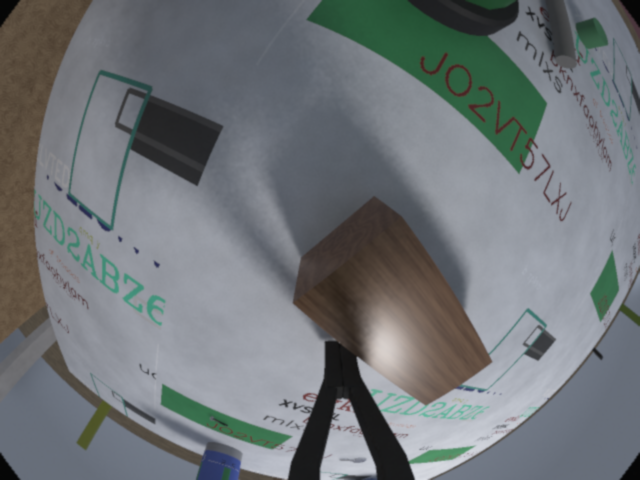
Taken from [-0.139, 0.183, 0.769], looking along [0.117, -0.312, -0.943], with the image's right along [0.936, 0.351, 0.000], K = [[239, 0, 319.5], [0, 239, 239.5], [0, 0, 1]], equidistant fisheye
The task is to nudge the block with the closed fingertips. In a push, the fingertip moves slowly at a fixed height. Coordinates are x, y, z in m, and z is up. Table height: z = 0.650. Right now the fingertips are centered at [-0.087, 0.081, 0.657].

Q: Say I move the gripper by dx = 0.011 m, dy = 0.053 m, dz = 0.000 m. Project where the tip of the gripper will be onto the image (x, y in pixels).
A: [393, 287]

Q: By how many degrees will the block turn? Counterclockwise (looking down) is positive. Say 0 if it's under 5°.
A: -24

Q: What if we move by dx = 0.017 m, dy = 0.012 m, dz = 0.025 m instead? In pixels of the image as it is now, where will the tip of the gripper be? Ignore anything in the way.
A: [378, 369]

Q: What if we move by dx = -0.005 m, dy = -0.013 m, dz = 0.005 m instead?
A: [324, 363]
